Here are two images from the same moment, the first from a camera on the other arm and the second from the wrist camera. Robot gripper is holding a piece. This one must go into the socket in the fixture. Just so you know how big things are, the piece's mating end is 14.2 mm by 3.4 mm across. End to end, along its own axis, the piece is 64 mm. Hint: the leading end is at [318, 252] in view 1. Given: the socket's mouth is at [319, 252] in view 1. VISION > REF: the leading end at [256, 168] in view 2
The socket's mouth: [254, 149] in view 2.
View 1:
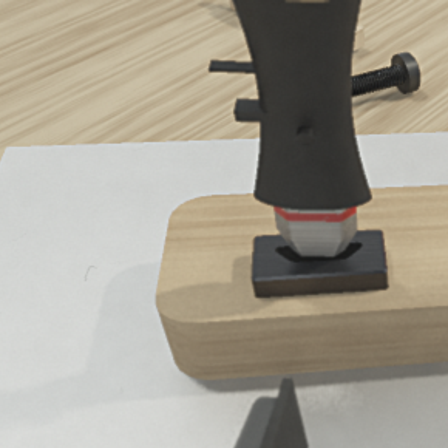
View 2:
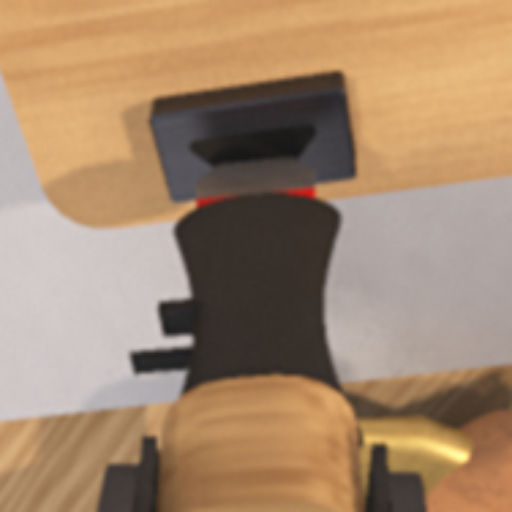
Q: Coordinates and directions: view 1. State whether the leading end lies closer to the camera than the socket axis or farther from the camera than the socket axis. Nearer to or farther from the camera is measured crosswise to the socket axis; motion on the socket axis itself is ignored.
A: Closer
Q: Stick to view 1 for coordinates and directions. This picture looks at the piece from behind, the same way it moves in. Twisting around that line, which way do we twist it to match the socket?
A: Counterclockwise.
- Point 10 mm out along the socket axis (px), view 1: [313, 206]
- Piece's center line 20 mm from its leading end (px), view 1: [309, 154]
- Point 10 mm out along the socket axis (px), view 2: [252, 196]
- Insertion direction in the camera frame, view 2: [0.03, -0.71, 0.70]
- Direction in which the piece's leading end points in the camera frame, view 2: [-0.01, -0.71, 0.70]
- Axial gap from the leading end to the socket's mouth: 1.5 mm
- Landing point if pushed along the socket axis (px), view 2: [256, 162]
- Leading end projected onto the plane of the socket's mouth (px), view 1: [319, 258]
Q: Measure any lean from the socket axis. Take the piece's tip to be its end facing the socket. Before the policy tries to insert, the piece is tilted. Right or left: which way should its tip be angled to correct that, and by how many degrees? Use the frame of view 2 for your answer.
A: Right, 2 degrees
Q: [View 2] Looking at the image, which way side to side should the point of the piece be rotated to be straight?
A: Right
